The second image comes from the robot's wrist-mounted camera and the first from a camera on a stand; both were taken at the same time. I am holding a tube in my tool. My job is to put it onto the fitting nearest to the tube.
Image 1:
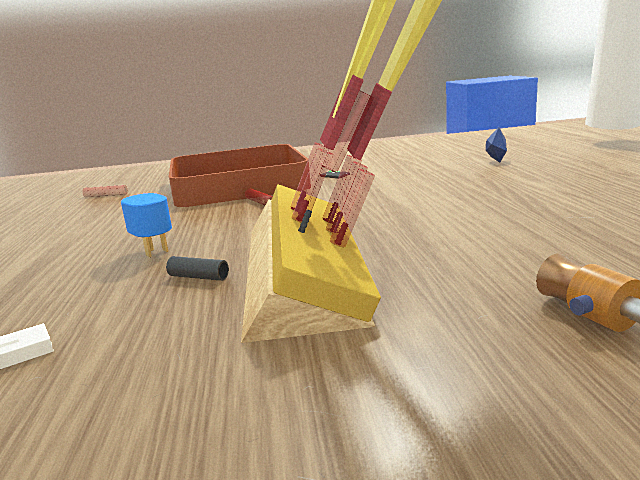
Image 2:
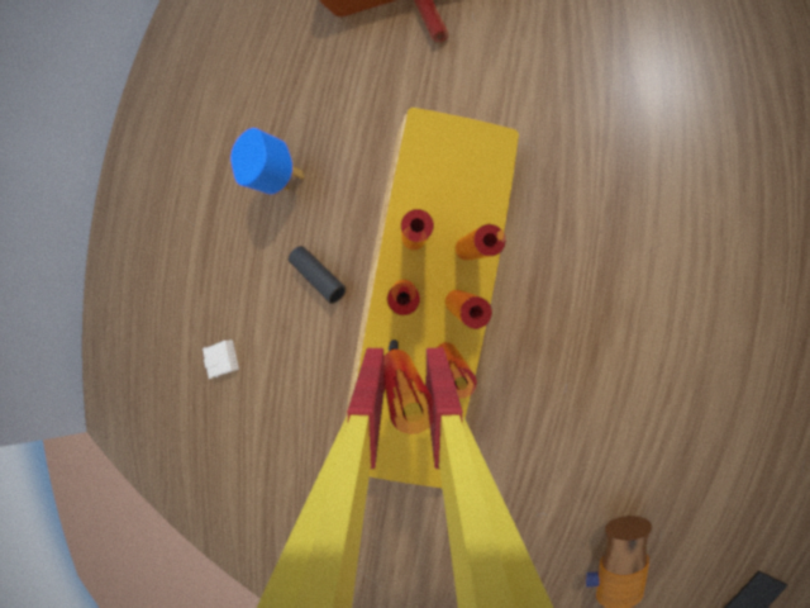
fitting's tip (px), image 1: x=309, y=210
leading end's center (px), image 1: x=328, y=168
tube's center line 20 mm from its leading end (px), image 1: x=345, y=135
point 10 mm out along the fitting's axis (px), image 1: x=315, y=194
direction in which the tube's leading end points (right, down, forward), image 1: [-0.44, 0.87, 0.23]
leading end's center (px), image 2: x=396, y=364
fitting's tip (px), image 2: x=393, y=350
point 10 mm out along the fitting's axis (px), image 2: x=392, y=355
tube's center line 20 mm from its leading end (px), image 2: x=402, y=381
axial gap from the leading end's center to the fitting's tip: 25.9 mm
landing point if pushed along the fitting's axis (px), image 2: x=398, y=348
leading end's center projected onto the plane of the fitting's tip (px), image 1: x=312, y=211
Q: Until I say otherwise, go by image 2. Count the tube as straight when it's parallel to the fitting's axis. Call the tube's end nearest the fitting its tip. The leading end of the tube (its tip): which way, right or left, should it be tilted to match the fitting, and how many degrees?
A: Right, 6°
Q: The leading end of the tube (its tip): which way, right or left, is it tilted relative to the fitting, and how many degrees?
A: Left, 6°
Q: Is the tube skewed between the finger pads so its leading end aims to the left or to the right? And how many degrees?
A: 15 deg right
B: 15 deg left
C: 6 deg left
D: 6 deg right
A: C
